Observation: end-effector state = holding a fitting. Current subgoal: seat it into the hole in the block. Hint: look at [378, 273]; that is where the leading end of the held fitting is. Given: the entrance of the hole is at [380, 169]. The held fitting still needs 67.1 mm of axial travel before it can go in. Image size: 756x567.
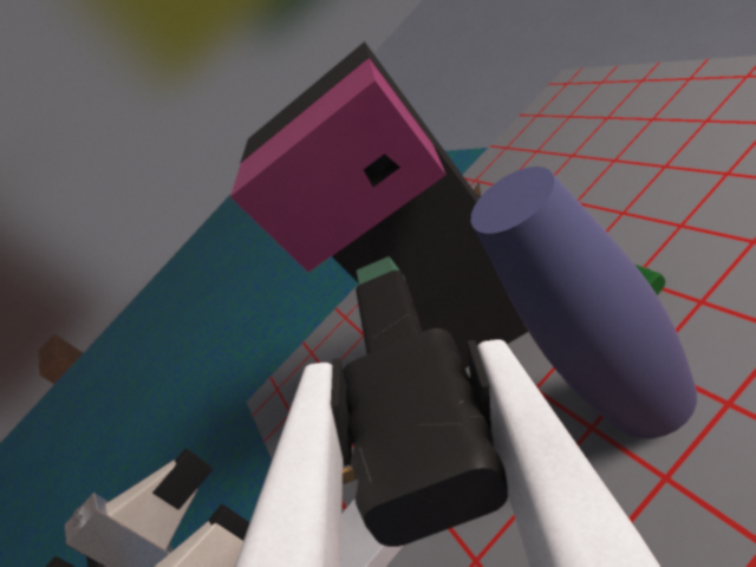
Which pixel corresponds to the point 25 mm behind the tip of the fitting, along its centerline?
[390, 323]
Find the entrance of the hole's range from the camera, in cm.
22.5 cm
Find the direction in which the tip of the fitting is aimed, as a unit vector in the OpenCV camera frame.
[-0.13, -0.52, 0.84]
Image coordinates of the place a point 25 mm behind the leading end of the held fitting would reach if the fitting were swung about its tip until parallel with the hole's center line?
[385, 326]
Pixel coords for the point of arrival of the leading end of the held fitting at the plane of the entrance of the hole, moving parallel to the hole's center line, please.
[364, 180]
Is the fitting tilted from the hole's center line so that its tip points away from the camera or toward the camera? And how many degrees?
away, 2°
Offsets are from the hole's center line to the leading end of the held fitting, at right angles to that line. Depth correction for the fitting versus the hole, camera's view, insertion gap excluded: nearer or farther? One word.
nearer
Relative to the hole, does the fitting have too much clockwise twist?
Yes.
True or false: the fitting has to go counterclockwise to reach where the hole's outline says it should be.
True.
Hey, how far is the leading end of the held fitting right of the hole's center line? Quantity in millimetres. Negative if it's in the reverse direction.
-6.7
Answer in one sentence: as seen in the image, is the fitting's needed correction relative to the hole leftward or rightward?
Its needed correction is rightward.
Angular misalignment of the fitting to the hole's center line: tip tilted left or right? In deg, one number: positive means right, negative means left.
-3
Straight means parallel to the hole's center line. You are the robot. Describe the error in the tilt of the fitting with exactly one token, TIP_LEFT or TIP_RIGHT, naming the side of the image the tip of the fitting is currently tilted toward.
TIP_LEFT
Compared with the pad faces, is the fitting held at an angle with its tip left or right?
left
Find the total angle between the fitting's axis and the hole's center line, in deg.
4°
